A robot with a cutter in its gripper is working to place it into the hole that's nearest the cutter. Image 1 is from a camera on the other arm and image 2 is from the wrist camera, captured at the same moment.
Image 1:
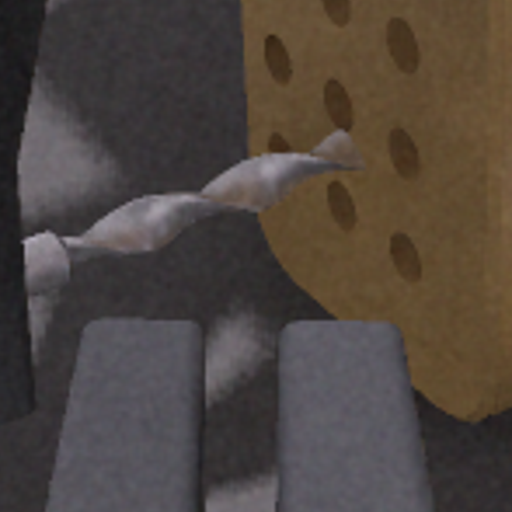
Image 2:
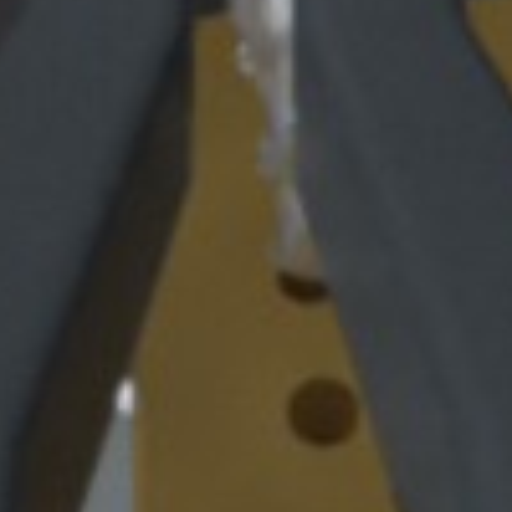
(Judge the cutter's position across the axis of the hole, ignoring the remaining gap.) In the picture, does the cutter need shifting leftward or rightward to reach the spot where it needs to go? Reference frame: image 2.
It needs shifting rightward.
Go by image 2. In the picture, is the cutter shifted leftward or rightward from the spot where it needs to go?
It's shifted leftward.
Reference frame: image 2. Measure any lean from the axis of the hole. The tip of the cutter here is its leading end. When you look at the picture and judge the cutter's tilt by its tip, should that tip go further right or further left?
The tip should go further left.
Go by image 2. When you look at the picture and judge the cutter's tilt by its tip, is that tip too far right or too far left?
The tip is too far right.
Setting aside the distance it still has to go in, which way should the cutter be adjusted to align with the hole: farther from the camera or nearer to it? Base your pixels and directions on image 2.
Farther
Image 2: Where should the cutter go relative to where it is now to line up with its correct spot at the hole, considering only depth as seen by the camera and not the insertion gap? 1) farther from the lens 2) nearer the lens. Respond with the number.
1
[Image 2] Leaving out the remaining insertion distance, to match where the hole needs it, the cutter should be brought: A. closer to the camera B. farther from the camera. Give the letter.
B
